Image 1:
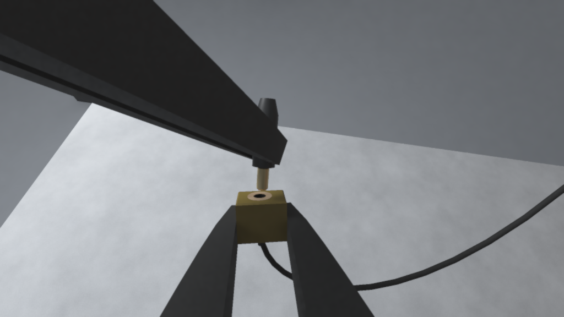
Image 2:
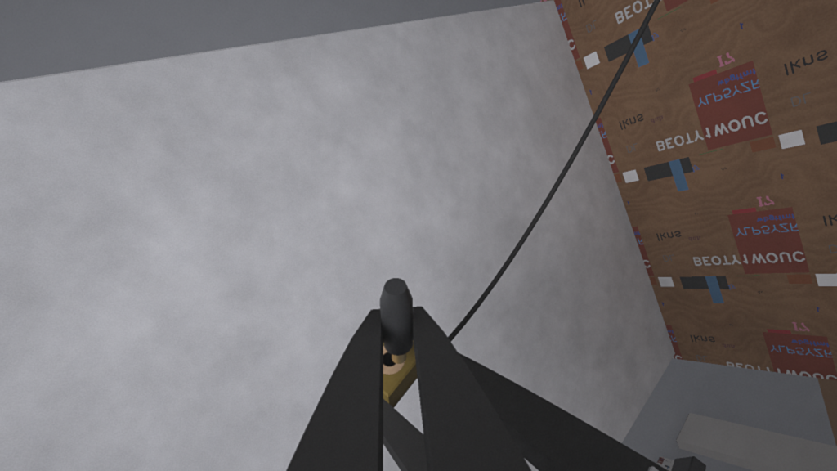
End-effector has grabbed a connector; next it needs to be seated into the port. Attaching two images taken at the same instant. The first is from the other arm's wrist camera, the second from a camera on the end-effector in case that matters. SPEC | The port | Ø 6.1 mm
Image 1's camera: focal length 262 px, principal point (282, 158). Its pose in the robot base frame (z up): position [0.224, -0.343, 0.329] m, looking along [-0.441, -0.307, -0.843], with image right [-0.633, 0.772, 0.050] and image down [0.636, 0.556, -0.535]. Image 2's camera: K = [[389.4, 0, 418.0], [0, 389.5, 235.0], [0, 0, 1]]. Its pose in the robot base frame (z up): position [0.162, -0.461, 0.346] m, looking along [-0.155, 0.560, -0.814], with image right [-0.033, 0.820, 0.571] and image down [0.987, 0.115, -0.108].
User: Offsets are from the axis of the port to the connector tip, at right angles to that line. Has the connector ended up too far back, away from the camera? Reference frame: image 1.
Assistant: No

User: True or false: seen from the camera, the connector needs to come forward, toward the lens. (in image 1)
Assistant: False

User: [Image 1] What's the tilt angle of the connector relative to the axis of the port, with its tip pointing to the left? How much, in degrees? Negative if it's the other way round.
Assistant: 6

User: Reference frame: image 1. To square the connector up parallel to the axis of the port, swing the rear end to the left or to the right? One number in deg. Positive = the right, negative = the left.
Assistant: -6

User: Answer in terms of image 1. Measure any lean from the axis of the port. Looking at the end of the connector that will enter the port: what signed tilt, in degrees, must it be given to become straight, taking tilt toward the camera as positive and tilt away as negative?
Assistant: -6°

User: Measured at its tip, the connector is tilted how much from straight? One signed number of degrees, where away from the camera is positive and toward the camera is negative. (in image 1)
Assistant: -6°
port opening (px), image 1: (259, 195)
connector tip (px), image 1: (262, 189)
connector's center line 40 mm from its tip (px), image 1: (267, 102)
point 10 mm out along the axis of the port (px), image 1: (259, 176)
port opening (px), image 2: (389, 359)
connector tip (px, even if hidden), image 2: (399, 358)
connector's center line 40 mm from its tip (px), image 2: (395, 290)
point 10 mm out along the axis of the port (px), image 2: (388, 348)
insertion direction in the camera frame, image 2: [-0.02, 0.64, 0.77]
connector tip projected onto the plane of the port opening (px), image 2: (399, 363)
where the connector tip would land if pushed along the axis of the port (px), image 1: (262, 198)

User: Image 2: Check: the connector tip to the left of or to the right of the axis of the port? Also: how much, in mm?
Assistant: right, 3.7 mm

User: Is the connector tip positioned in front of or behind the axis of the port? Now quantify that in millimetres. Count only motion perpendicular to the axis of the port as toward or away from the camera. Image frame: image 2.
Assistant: in front, 1.9 mm

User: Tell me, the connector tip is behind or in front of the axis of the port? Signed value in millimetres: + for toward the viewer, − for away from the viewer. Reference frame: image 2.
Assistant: 1.9
